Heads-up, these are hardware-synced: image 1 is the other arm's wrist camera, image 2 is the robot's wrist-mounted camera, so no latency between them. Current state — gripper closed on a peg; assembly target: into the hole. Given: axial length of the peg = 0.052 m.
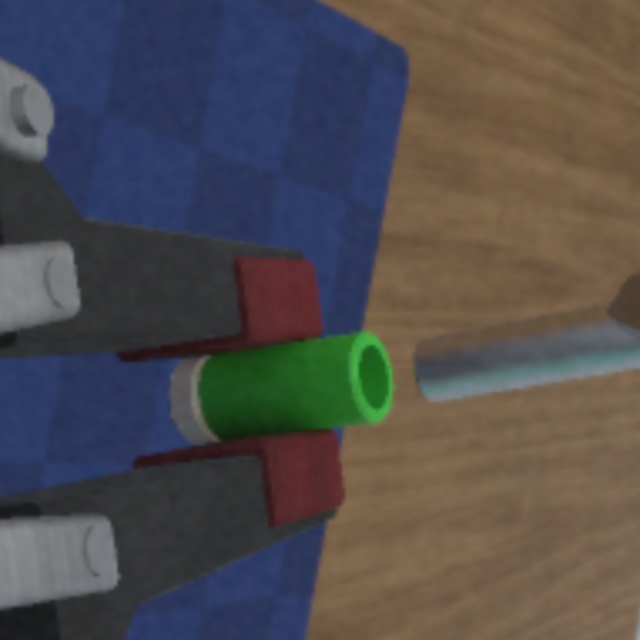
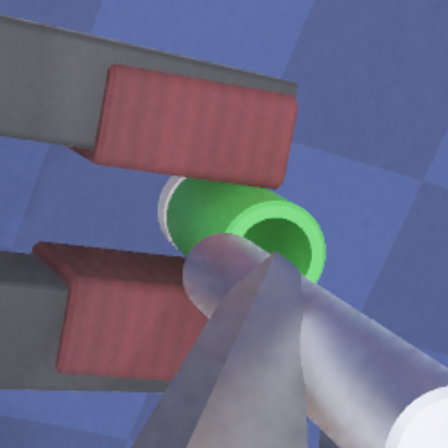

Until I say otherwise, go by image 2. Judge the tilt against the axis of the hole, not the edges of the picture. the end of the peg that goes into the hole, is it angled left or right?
right

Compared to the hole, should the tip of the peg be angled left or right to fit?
Left.

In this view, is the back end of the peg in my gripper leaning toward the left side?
Yes

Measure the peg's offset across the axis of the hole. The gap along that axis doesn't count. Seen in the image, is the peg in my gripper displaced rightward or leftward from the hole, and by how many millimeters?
Leftward, 8.2 mm

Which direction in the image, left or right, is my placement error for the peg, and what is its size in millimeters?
Left, 8.2 mm

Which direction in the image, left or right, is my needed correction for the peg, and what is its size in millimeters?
Right, 8.2 mm

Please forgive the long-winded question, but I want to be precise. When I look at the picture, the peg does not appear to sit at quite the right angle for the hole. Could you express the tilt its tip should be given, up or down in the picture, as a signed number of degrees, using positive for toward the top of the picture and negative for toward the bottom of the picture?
+3°

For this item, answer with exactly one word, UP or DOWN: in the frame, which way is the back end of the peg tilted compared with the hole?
UP

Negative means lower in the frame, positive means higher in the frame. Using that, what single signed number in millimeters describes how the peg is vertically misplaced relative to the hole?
+1.7 mm
